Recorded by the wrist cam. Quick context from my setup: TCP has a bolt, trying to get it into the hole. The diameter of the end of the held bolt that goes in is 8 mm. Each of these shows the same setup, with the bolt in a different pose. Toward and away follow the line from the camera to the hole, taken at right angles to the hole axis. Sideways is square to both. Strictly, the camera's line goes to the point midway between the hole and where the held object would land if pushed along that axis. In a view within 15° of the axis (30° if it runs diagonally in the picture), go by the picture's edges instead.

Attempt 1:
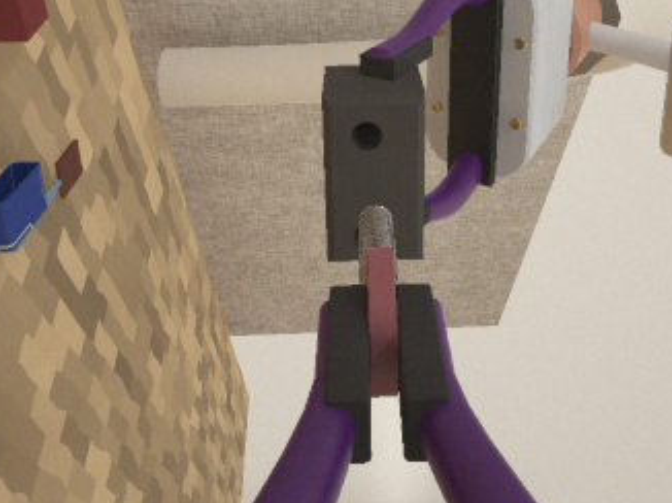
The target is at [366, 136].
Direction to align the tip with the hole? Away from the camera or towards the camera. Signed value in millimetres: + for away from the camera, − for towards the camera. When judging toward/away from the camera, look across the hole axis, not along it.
-4.8

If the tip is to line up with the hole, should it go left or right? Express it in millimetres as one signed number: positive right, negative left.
-1.1

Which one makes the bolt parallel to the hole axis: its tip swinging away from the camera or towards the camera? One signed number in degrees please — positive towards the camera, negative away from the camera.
0
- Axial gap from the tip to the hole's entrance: 34.4 mm

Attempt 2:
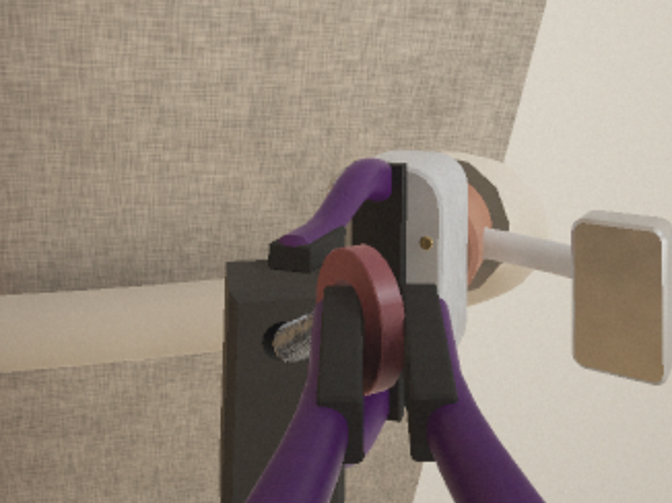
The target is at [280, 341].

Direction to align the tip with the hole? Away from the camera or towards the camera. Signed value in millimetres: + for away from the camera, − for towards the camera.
3.1

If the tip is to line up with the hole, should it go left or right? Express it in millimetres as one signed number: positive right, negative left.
-1.7

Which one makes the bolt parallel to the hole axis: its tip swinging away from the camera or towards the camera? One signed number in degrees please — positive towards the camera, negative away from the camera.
22
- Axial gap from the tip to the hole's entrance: 10.6 mm

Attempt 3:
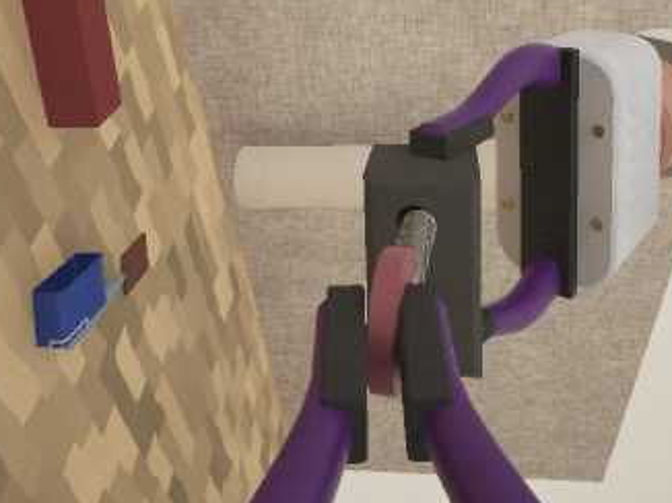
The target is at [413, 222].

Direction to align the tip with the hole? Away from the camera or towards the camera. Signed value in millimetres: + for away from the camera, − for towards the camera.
3.6

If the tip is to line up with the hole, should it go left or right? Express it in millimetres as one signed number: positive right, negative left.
-1.5

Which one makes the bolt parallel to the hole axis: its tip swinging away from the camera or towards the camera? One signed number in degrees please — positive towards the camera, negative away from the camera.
-8
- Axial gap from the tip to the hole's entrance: 9.1 mm

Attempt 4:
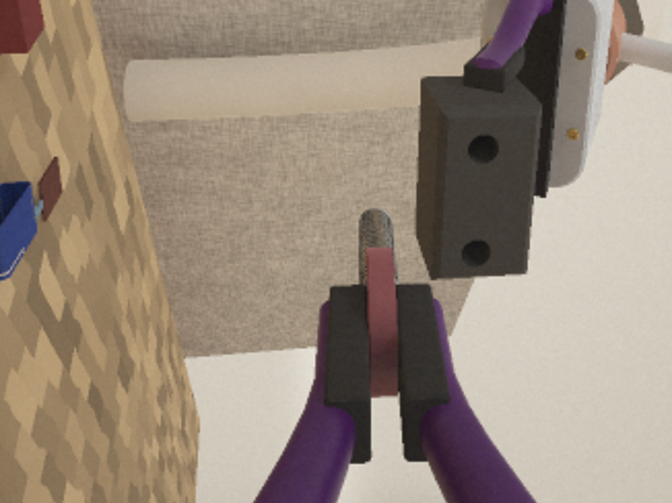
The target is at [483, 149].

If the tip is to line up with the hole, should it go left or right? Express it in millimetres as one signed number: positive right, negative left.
32.1

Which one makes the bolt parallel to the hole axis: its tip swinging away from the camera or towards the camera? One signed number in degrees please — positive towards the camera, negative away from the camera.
2
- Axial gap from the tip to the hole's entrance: 25.1 mm
